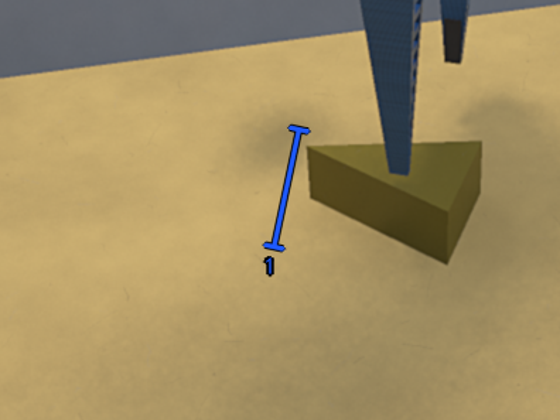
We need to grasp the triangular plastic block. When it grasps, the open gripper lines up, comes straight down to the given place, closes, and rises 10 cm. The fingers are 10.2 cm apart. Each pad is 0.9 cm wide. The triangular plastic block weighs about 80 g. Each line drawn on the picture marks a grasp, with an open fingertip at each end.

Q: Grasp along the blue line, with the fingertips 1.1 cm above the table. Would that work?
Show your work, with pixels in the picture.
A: Open fingertips: (274, 246) and (299, 129)
Way in: clear.
Between the pads: nothing. They close 0.6 cm to the side of it.
Answer: No.
